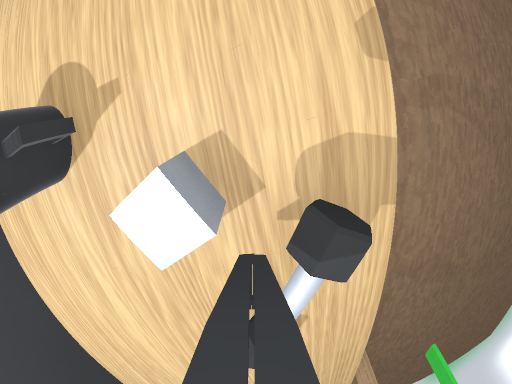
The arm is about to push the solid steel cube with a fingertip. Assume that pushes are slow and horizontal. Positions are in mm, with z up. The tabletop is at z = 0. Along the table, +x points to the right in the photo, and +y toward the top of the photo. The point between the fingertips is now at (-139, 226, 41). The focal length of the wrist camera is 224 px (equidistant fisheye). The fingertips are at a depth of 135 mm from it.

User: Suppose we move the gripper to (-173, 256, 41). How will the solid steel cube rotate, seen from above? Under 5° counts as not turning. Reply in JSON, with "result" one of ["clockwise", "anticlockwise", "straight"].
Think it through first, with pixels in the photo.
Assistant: The push goes from (252, 257) to (192, 213).
In the photo, it goes mostly left.
The center of mass is at (171, 208). Projected to the push's height, it's at (162, 219).
The push's line passes above the center of mass.
Pushing left, above the center of mass, turns it counterclockwise.
Answer: {"result": "anticlockwise"}

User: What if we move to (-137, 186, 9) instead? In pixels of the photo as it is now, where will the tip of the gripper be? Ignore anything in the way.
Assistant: (255, 272)

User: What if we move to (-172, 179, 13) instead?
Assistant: (214, 280)

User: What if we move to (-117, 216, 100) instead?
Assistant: (299, 346)

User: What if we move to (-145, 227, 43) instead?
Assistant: (242, 257)

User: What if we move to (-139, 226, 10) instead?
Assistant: (252, 232)

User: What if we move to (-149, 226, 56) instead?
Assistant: (233, 272)
